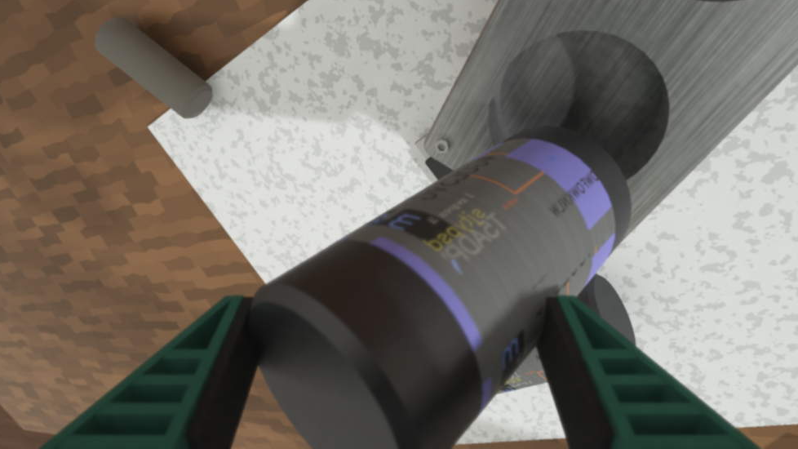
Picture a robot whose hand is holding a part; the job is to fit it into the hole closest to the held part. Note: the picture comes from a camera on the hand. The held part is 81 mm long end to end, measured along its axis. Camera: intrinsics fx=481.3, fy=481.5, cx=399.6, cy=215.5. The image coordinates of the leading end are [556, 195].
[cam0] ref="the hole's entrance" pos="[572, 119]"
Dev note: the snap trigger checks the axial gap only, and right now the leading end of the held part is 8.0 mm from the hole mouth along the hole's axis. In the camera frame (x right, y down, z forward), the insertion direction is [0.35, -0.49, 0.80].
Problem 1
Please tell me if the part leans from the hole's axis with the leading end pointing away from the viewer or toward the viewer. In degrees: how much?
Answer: toward, 1 degree
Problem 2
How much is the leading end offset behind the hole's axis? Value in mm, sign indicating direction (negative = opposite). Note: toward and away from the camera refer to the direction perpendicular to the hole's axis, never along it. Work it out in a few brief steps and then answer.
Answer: Leading end at [556, 195], hole at [572, 119]
Gap along the axis ≈ 8.0 mm
Pushed straight in, it lands at [558, 182]
Its miss has a component of 63.6 px away from the viewer
Scale that way ≈ 3.57 px/mm
Offset = 63.6 / 3.57 = 17.8 mm
Final answer: +17.8
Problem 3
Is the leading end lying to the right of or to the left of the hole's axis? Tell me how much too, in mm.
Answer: left, 0.5 mm
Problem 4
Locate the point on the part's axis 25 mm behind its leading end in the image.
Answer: [506, 238]
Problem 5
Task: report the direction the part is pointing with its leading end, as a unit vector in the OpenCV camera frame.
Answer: [0.66, -0.41, 0.63]
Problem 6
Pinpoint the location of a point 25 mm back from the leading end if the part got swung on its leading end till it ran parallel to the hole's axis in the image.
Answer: [546, 248]
